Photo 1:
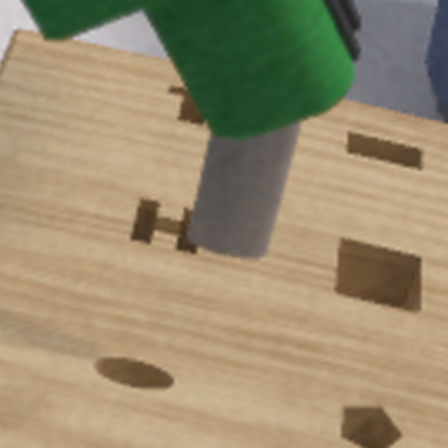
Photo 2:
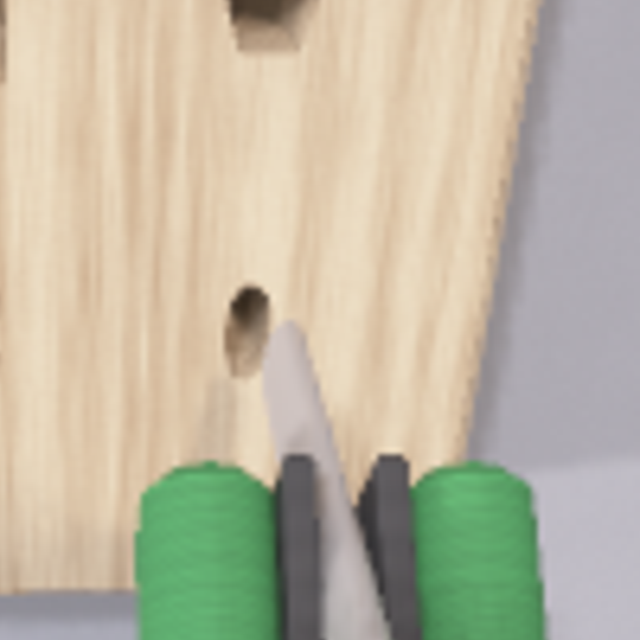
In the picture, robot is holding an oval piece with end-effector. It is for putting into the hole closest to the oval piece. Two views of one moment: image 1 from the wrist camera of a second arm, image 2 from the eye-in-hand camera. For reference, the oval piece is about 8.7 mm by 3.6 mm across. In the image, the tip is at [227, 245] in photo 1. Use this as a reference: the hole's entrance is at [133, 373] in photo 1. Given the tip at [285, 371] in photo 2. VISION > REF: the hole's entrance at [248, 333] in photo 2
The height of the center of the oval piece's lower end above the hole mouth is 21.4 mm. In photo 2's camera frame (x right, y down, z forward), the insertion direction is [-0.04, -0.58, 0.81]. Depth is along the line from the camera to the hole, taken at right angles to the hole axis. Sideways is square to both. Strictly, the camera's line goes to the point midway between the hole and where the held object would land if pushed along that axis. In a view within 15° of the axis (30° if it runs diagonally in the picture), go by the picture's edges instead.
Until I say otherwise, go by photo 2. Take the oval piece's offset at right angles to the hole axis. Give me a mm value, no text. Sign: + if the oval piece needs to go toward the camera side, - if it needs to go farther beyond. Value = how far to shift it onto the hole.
-6.4
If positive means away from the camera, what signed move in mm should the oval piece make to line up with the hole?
+6.4 mm
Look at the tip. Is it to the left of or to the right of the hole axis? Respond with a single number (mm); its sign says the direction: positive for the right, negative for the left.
1.9
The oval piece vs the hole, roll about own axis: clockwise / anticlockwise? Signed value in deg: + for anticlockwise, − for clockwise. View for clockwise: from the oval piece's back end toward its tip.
0
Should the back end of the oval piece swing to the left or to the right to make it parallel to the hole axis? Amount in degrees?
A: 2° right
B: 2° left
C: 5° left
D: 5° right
A
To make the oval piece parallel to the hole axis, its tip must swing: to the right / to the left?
left
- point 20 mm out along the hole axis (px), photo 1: [163, 243]
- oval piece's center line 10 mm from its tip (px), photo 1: [245, 168]
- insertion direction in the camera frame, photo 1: [-0.05, 0.70, 0.71]
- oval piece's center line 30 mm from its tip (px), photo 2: [338, 584]
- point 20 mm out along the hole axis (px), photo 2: [281, 437]
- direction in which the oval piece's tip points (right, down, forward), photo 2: [0.00, -0.58, 0.81]
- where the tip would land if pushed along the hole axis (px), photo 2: [248, 264]
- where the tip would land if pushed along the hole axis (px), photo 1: [190, 383]
